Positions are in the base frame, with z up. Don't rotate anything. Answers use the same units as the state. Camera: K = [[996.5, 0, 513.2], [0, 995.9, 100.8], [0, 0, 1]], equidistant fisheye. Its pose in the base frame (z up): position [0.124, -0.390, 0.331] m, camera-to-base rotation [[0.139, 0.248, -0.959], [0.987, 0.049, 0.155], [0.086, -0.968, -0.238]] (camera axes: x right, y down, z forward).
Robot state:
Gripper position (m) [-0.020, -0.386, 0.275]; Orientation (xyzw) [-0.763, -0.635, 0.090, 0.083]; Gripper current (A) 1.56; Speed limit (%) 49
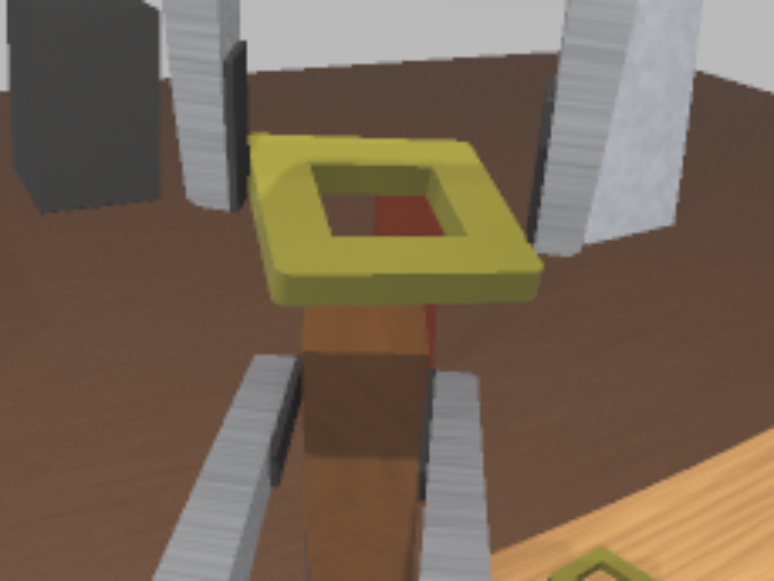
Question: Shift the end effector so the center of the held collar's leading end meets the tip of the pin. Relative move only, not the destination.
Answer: [-0.003, -0.002, -0.016]
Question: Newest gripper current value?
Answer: 1.56 A
